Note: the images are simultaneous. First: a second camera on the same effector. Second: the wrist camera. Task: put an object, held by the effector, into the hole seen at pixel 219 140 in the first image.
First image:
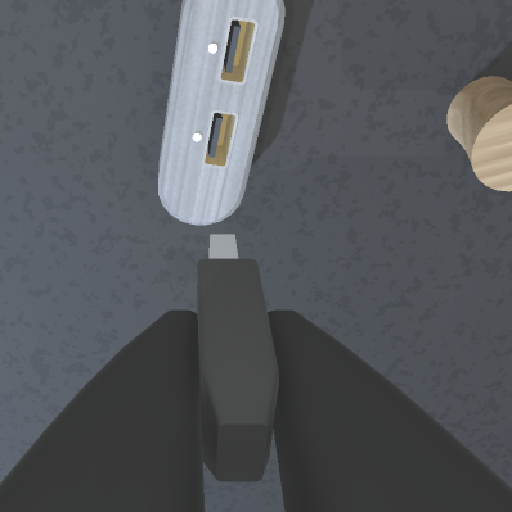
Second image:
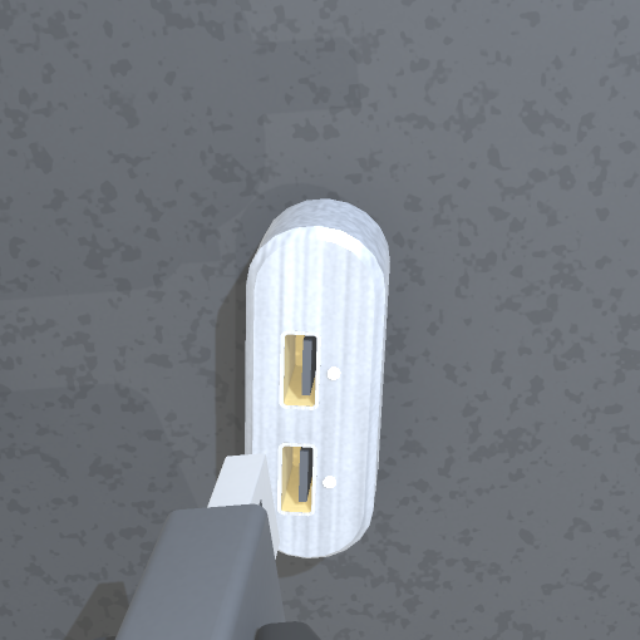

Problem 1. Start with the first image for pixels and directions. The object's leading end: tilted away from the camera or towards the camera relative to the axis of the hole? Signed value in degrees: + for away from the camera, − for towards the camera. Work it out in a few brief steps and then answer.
If it were straight, the object would be seen about 33° from end-on
It's seen about 33° from end-on
Its tail end leans 33 - 33 = 0°
Answer: 0

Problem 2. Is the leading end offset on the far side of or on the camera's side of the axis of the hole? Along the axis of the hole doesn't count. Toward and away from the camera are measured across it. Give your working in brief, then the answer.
The first image: leading end at (221, 261), hole at (219, 140)
The second image: leading end at (253, 499), hole at (300, 370)
Let g be the gap along the axis, d the offset away from the first image's camera, and s the offset to the right in the first image
s ≈ -2.6 mm
In the first image it looks 21.6 mm out along the axis: 0.39 g + 0.92 d + 0.02 s = 21.6
In the second image it looks 14.7 mm out along the axis: 0.52 g - 0.74 d + 0.42 s = 14.7
Solving: g = 39.8 mm, d = 6.6 mm
Answer: Far side

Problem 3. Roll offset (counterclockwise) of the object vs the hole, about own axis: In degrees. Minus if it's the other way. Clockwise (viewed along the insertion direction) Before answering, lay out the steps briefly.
Across its leading end, its midline runs from (208, 261) to (233, 261)
Matched to the hole, that would run from (209, 260) to (233, 263)
So it's rolled about 9° counterclockwise
Answer: 9
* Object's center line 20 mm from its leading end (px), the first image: (228, 331)
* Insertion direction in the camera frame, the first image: [0.00, -0.57, 0.82]
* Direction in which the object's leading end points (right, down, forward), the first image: [0.00, -0.57, 0.82]
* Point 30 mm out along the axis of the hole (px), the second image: (264, 495)
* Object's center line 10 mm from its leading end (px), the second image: (234, 562)
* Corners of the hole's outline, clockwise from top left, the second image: (284, 334), (317, 335), (314, 406), (283, 404)
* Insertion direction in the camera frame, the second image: [-0.03, -0.30, 0.95]
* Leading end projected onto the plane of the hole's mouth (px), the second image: (304, 329)
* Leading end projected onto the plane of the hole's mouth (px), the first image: (211, 168)
